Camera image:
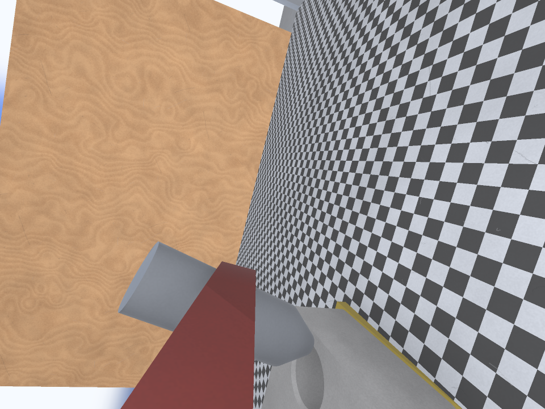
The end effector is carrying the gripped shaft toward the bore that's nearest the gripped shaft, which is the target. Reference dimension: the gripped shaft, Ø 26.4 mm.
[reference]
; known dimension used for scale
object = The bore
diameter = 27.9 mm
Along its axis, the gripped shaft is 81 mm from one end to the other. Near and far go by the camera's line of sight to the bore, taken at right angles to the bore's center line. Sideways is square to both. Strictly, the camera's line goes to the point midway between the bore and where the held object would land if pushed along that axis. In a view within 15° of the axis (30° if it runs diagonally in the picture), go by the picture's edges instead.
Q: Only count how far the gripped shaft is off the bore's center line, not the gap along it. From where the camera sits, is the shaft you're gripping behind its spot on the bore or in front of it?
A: In front

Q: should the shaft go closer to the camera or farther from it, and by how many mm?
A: farther from the camera, 14.8 mm

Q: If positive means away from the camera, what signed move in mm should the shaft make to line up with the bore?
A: +14.8 mm

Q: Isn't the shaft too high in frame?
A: Yes

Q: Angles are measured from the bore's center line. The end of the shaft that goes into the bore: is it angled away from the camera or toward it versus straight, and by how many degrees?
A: Away from the camera, 12°

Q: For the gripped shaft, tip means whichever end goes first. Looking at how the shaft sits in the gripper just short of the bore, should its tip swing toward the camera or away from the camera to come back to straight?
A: Its tip should swing 12° toward the camera.

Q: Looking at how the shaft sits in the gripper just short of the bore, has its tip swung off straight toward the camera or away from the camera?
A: Its tip has swung 12° away from the camera.

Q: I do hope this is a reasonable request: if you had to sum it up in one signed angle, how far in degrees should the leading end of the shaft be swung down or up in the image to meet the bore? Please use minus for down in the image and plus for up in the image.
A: +15°
